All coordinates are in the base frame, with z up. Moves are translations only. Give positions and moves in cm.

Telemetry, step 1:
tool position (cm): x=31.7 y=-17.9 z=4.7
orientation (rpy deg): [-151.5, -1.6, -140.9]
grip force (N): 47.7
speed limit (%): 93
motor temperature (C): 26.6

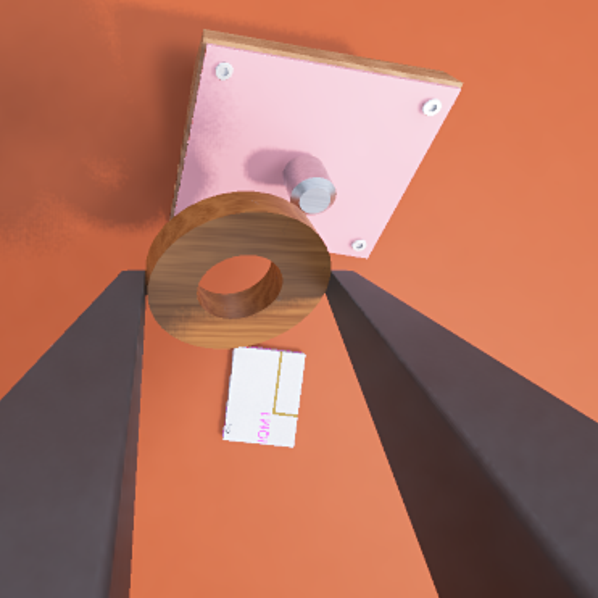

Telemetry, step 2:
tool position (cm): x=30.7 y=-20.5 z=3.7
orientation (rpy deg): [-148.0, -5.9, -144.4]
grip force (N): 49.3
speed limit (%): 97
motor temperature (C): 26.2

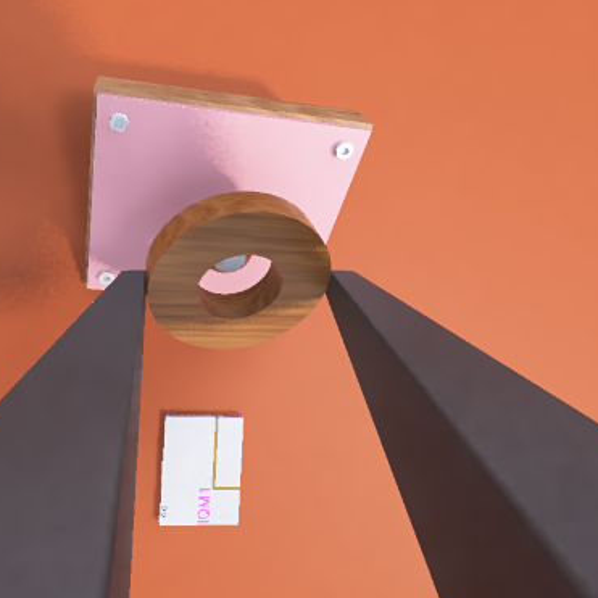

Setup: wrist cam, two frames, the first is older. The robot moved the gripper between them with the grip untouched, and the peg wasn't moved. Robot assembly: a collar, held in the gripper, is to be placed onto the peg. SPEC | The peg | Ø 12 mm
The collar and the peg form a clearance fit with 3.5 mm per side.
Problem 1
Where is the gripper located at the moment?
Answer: x=30.7 y=-20.5 z=3.7

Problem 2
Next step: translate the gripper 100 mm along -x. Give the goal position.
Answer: x=20.7 y=-20.5 z=3.7

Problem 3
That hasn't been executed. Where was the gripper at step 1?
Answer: x=31.7 y=-17.9 z=4.7
